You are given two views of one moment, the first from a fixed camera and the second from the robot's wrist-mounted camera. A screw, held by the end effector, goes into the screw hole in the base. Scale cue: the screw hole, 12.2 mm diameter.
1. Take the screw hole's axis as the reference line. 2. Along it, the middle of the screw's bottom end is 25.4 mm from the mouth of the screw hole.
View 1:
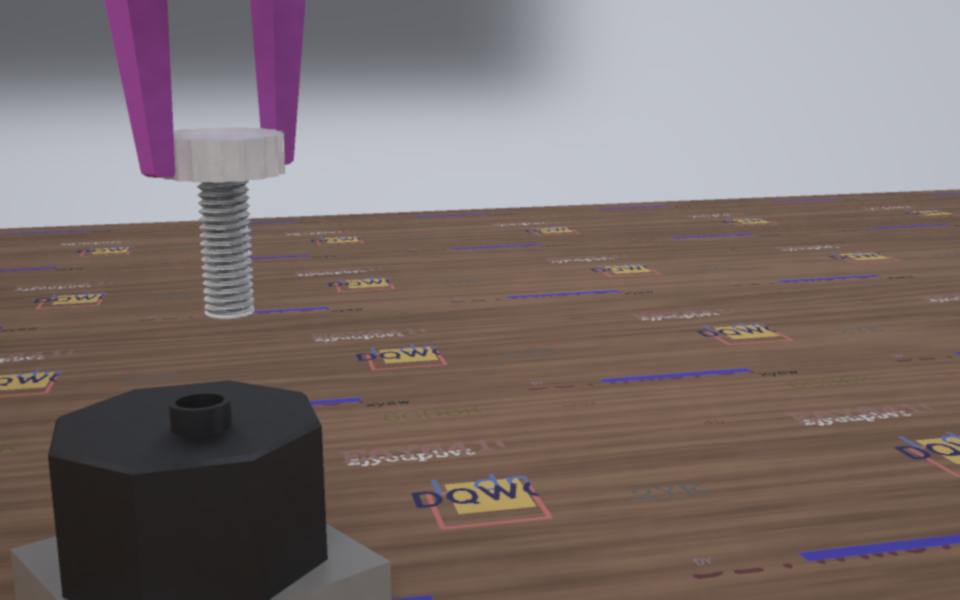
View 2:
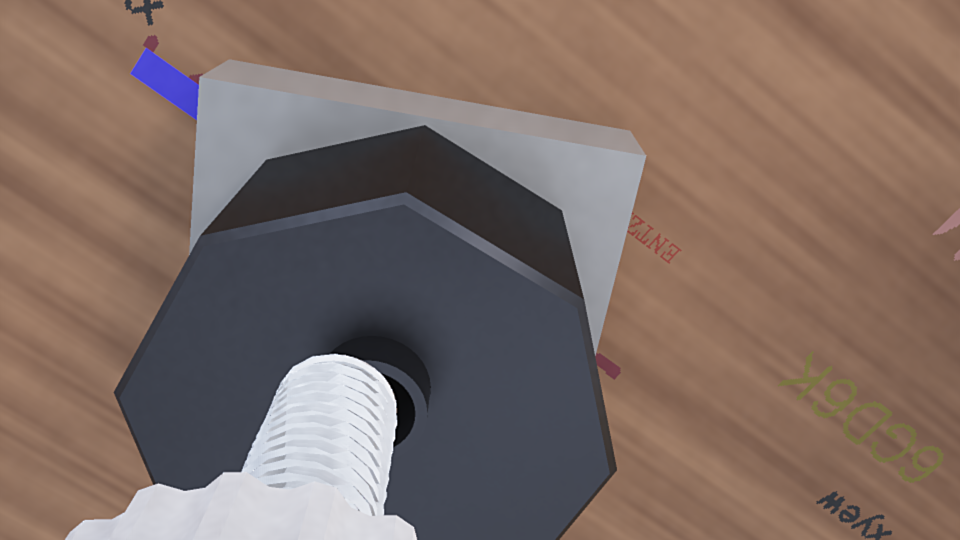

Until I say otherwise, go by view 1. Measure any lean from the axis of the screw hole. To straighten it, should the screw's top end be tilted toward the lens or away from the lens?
Away from the lens, 2 degrees.
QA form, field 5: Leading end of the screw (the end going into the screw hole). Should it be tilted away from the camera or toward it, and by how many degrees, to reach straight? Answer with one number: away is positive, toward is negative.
-2°
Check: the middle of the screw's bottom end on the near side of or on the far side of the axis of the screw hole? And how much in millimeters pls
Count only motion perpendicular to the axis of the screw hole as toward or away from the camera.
near side, 13.5 mm
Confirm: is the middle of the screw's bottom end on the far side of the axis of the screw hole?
no
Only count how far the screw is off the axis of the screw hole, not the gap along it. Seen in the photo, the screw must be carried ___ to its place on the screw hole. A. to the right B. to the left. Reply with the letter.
B
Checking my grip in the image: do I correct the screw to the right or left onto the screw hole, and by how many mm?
Left, 8.6 mm
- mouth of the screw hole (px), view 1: (199,400)
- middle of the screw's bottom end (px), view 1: (229,313)
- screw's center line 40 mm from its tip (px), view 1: (220,145)
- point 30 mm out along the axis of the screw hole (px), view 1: (191,285)
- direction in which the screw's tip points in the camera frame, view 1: [-0.01, 0.97, 0.25]
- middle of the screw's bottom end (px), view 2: (336,407)
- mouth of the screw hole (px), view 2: (368,412)
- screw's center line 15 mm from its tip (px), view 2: (310,498)
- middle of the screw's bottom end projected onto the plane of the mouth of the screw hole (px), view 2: (368,299)
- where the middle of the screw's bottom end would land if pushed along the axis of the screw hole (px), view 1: (236,414)
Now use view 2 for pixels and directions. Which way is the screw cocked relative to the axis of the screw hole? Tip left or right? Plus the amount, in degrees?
0 degrees
